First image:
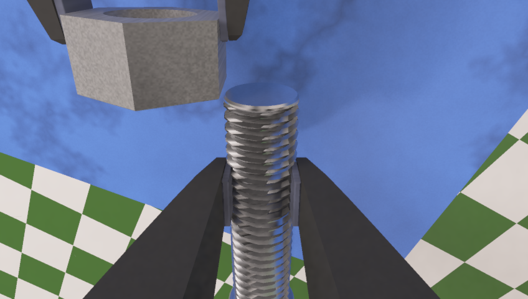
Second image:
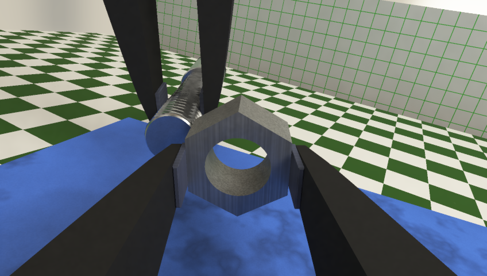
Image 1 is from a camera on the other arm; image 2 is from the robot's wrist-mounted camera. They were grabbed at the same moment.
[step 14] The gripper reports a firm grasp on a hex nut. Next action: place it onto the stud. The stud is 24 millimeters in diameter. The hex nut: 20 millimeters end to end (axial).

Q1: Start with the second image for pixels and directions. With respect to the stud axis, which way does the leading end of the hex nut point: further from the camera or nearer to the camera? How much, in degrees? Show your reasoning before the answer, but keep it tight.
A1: If it were straight, the hex nut would be seen about 25° from end-on
It's seen about 26° from end-on
Its rear end leans 26 - 25 = 1° further from the camera, so its leading end points nearer to the camera
Final answer: Nearer, 1°
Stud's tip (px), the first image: (261, 93)
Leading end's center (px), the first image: (159, 85)
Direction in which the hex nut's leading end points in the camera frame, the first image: [-0.03, 0.89, 0.46]
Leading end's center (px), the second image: (240, 144)
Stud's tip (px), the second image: (170, 139)
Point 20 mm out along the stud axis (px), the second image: (158, 160)
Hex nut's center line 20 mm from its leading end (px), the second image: (237, 167)
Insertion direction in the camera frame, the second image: [0.02, -0.39, 0.92]
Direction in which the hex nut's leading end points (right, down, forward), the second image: [0.05, -0.42, 0.91]
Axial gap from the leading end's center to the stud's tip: 2.2 mm
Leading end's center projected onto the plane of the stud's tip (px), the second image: (240, 142)
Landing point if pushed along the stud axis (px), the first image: (160, 92)
